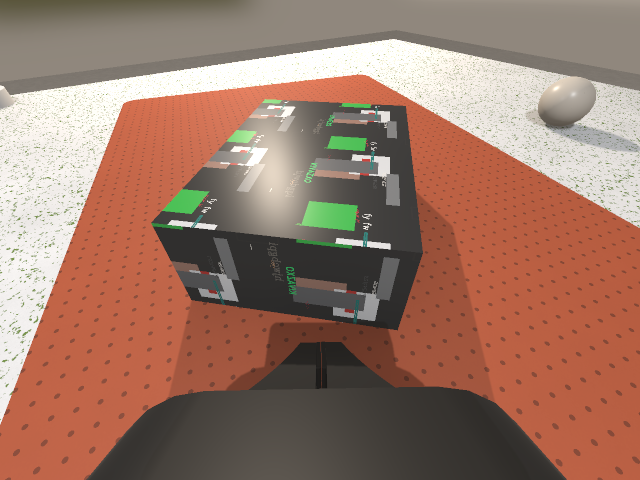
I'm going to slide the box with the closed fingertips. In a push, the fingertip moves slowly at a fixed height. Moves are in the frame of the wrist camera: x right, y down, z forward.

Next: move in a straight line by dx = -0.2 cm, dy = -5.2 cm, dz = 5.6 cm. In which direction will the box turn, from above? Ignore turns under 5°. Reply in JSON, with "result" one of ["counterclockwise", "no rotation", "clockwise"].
{"result": "no rotation"}

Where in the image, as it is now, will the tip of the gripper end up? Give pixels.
(318, 238)

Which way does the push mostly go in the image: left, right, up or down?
up

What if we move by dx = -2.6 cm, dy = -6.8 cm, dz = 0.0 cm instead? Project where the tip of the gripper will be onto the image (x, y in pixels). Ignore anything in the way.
(261, 199)
